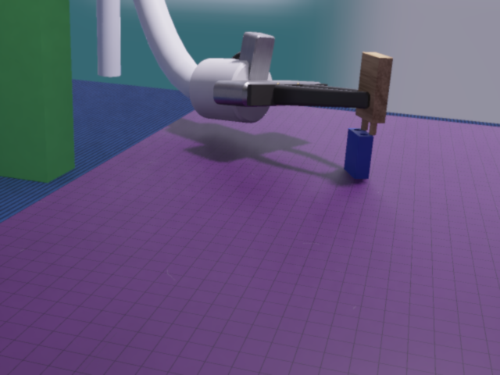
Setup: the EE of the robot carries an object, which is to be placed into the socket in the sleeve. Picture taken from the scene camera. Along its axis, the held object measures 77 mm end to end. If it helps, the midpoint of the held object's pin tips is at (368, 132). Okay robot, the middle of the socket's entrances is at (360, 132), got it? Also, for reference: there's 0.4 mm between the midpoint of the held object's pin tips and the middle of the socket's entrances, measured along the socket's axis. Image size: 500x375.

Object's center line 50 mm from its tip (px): (374, 82)
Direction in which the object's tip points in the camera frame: [-0.05, 0.95, 0.32]
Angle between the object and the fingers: 97°
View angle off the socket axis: 77°
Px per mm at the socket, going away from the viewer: 0.2
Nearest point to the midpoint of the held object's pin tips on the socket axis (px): (360, 131)
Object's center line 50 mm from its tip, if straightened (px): (374, 82)
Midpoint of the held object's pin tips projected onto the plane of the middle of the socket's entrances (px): (368, 132)
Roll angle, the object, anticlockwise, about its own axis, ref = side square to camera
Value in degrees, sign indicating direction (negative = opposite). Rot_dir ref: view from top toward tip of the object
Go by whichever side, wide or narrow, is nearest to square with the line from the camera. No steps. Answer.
27
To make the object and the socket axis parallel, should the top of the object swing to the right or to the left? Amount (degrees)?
0°
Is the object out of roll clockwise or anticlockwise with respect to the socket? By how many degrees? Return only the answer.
Anticlockwise, 5°
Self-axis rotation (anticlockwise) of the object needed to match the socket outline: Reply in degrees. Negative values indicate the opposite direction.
-5
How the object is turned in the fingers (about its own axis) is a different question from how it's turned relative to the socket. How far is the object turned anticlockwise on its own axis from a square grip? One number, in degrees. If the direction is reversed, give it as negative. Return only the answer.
-30
